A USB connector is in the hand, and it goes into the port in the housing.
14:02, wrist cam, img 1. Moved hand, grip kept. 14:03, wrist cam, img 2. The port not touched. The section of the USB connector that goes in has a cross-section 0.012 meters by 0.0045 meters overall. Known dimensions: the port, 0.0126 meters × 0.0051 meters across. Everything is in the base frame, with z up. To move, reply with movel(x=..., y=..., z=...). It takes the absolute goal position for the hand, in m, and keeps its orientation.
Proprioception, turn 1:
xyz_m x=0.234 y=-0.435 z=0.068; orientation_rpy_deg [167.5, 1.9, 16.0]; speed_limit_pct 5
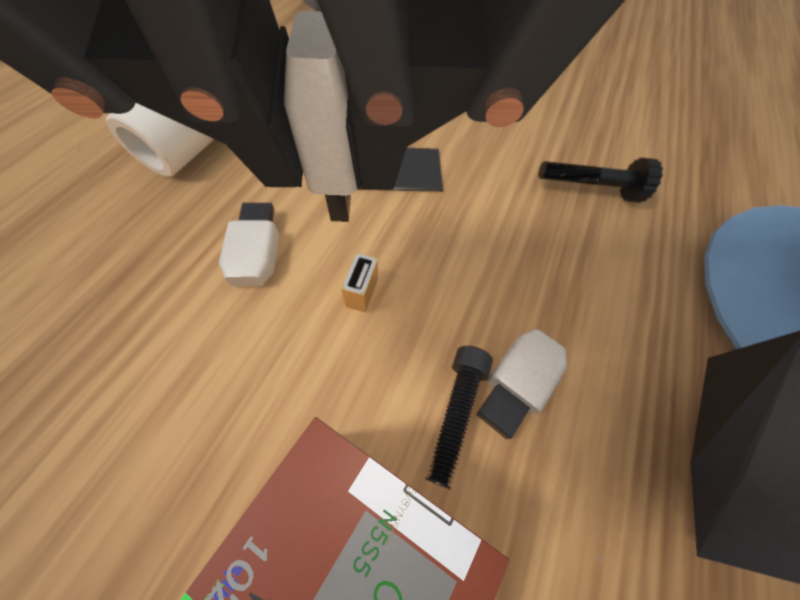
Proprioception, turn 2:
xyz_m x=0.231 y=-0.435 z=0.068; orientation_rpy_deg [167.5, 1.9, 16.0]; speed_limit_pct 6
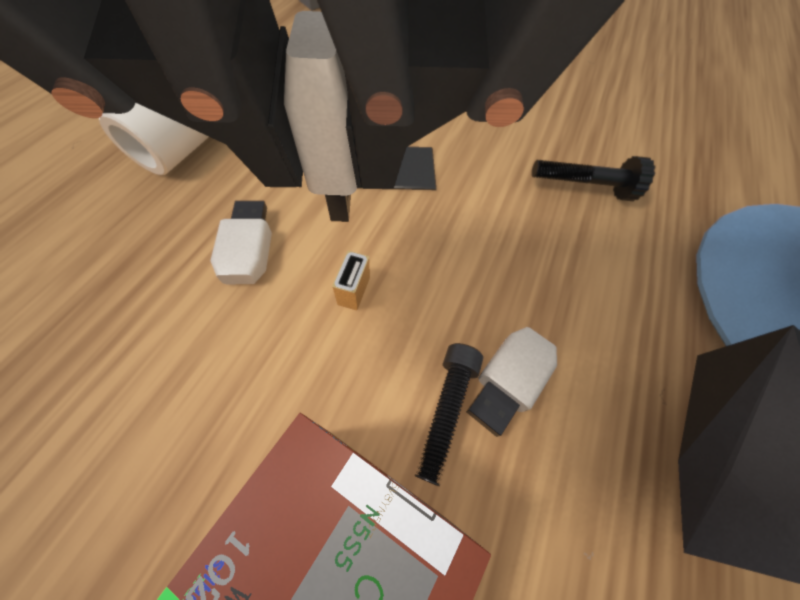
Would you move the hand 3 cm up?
movel(x=0.231, y=-0.435, z=0.098)
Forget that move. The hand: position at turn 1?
x=0.234 y=-0.435 z=0.068
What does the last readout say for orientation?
[167.5, 1.9, 16.0]
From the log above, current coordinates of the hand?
x=0.231 y=-0.435 z=0.068
